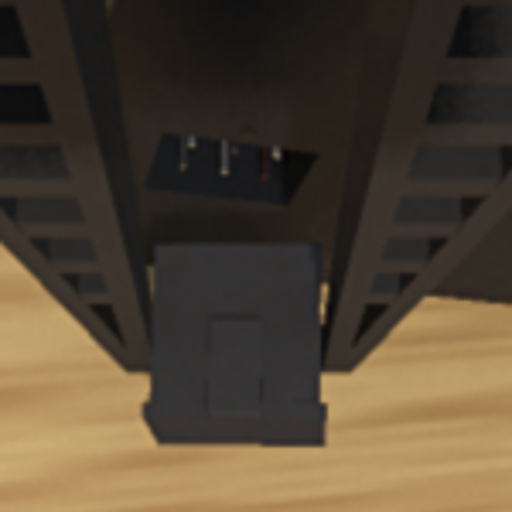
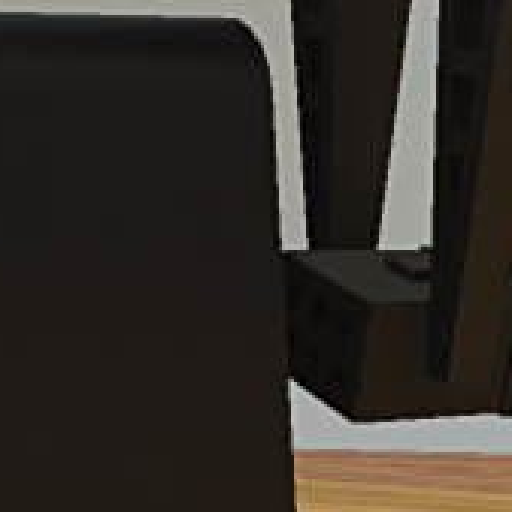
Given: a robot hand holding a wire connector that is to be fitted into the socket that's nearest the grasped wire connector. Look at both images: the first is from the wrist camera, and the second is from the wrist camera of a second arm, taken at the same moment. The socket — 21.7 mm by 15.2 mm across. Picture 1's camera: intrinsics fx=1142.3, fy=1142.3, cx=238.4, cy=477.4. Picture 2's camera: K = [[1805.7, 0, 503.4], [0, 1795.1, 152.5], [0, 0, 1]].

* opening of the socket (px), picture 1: (229, 171)
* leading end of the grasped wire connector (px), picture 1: (241, 264)
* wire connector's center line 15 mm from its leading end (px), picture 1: (239, 374)
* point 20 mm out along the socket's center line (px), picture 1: (228, 304)
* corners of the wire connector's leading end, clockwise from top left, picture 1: (155, 242), (322, 242), (321, 284), (169, 285)
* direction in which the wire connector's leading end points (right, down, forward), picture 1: [0.02, -0.98, 0.20]
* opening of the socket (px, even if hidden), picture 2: (193, 393)
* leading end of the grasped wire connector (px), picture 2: (315, 334)
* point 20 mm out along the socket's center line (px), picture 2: (345, 375)
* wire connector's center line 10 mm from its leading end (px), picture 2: (386, 331)
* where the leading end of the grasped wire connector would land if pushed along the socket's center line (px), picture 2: (189, 346)
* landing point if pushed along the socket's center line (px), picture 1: (241, 152)
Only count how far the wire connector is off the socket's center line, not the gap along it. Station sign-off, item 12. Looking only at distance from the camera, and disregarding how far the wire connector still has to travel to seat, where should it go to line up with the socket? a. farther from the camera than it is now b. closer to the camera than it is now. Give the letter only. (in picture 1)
a
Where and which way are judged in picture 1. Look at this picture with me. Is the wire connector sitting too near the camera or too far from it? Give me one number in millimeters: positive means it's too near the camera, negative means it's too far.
+5 mm
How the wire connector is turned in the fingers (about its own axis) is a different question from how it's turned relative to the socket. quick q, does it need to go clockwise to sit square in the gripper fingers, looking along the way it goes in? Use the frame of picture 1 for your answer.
yes
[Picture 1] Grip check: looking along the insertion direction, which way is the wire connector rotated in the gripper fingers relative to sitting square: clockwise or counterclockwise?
Counterclockwise
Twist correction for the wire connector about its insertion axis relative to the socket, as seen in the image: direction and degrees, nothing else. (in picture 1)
clockwise 18°
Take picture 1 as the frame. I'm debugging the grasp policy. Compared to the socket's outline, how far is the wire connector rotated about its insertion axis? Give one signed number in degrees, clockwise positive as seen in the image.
-18°
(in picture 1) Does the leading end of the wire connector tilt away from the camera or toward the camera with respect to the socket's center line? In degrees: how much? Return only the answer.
3° toward
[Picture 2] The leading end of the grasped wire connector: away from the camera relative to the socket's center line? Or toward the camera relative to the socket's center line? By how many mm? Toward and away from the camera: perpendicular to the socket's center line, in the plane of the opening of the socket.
0 mm
